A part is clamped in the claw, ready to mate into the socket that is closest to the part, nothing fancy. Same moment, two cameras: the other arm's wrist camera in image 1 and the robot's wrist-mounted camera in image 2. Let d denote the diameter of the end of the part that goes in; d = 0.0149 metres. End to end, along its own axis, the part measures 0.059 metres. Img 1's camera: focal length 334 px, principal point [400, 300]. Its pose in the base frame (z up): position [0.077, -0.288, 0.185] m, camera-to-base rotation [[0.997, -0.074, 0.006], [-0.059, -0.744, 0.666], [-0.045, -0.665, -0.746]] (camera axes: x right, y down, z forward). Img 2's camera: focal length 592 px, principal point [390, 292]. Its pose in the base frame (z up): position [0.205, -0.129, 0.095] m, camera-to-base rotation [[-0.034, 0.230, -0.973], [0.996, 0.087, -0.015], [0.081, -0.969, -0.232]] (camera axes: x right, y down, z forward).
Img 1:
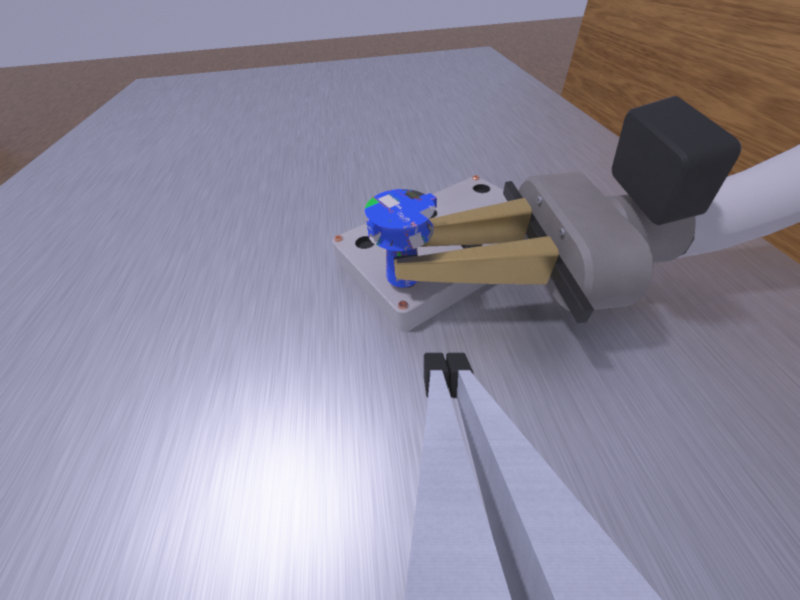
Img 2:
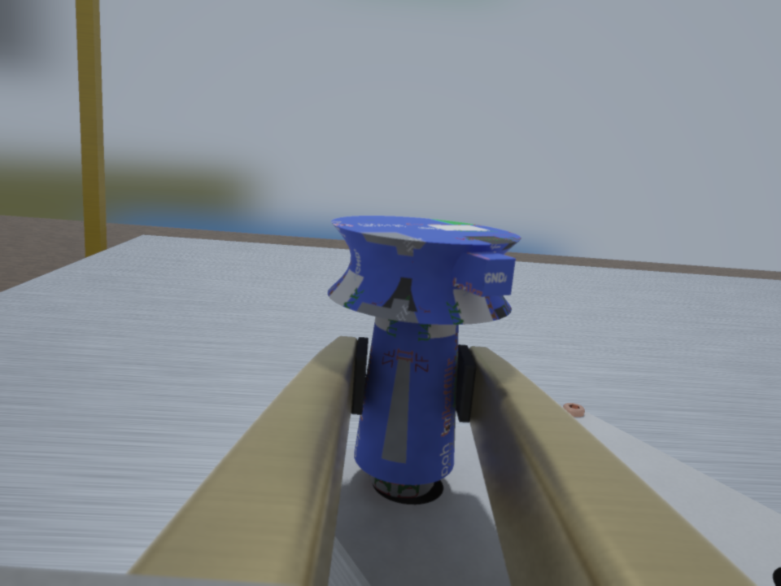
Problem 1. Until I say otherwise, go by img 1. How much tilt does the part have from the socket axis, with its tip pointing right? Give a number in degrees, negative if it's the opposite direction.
0
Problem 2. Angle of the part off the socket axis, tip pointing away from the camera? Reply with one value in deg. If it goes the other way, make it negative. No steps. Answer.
0
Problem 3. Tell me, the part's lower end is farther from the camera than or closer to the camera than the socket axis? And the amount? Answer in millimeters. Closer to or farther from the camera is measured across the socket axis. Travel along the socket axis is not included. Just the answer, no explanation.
Closer, 1.5 mm
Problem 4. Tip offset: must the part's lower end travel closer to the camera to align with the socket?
No
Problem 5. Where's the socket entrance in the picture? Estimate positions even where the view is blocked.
[404, 279]
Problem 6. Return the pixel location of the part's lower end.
[403, 281]
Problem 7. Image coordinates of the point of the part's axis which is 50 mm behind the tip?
[400, 220]
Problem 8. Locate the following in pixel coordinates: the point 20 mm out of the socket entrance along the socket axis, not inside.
[403, 258]
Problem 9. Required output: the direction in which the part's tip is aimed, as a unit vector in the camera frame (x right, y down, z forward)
[0.04, 0.66, 0.75]
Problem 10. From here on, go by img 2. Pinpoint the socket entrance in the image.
[407, 483]
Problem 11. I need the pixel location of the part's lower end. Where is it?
[401, 480]
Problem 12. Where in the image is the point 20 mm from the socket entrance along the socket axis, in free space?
[415, 403]
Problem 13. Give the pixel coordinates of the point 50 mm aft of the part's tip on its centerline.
[421, 268]
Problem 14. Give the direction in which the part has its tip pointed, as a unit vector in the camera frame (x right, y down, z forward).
[-0.08, 0.97, 0.23]
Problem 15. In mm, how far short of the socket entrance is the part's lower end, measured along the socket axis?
0.2 mm
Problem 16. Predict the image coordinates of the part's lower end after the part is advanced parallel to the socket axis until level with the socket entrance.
[401, 480]
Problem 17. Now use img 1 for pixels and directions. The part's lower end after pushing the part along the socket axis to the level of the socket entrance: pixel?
[403, 281]
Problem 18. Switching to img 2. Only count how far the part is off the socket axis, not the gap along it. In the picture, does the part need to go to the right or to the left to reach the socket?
It needs to go to the right.
